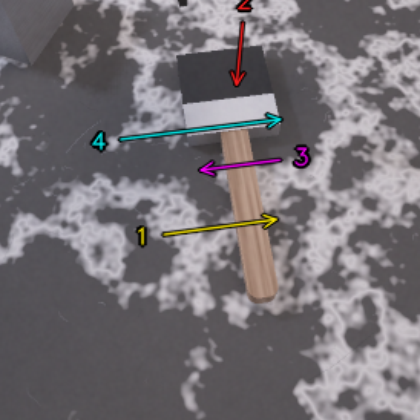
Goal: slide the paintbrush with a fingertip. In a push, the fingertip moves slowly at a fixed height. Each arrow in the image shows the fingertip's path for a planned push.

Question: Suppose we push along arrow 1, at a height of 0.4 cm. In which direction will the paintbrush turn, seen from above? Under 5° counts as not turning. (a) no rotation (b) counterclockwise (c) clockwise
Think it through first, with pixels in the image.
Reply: The push goes from (163, 234) to (276, 219).
In the image, it goes mostly right.
The center of mass is at (233, 132).
The push's line passes below the center of mass.
Pushing right, below the center of mass, turns it counterclockwise.
Answer: b
